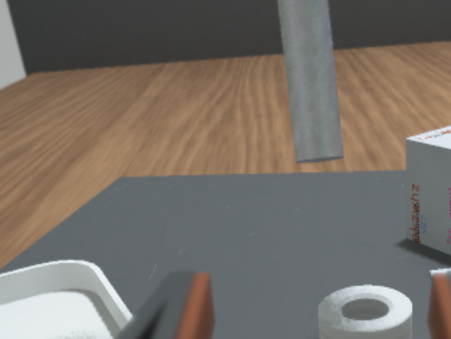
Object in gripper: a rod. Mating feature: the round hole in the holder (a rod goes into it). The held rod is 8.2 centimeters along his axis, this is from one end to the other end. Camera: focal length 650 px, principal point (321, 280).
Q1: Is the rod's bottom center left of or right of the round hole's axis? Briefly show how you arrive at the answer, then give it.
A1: Bottom at (320, 159), round hole at (364, 306)
Gap along the axis ≈ 43.0 mm
Pushed straight in, it lands at (329, 298)
Its miss has a component of 35.1 px left
Scale that way ≈ 3.36 px/mm
Offset = 35.1 / 3.36 = 10.4 mm
=> Left
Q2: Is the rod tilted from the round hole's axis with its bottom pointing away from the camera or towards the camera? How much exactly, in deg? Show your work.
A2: If it were straight, the rod would be seen about 74° from end-on
It's seen about 95° from end-on
Its rear end leans 95 - 74 = 21° away from the camera, so its bottom points towards the camera
=> Towards, 21°
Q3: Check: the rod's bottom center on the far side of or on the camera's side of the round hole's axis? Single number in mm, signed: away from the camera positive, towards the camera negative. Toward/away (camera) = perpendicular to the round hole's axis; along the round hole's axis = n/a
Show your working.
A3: Bottom at (320, 159), round hole at (364, 306)
Gap along the axis ≈ 43.0 mm
Pushed straight in, it lands at (329, 298)
Its miss has a component of 9.4 px away from the camera
Scale that way ≈ 1.61 px/mm
Offset = 9.4 / 1.61 = 5.8 mm
=> 5.8
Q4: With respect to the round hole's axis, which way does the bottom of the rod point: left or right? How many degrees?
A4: Right, 3°
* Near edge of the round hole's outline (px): (366, 318)
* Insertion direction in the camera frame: [0.06, 0.89, 0.45]
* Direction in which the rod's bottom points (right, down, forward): [0.11, 0.99, 0.10]
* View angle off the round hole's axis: 61°
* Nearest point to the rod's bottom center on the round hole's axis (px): (359, 163)
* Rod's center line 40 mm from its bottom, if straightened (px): (309, 0)
